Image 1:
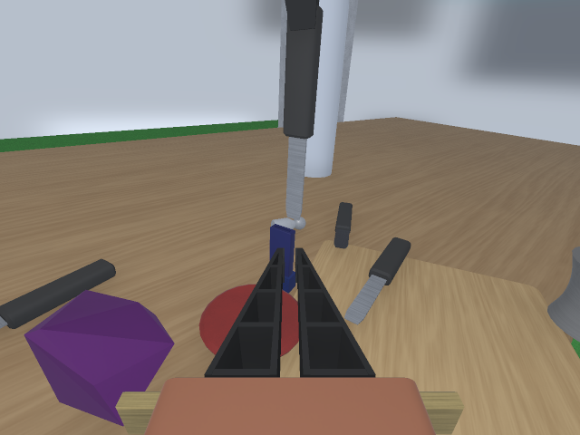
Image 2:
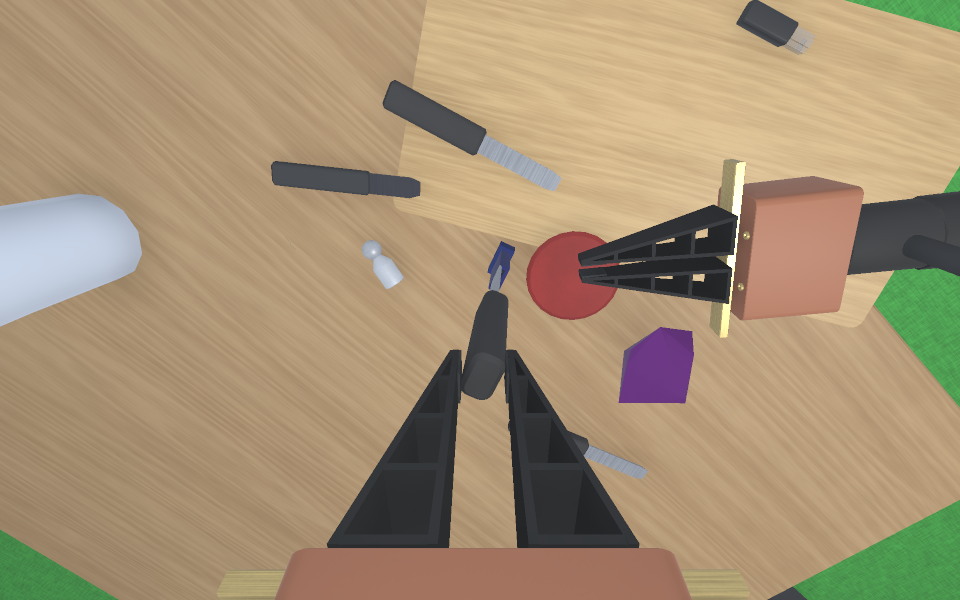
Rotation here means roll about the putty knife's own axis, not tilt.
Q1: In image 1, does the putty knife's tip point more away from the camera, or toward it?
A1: Away
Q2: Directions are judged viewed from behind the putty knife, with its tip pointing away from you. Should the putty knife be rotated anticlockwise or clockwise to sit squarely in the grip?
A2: Anticlockwise
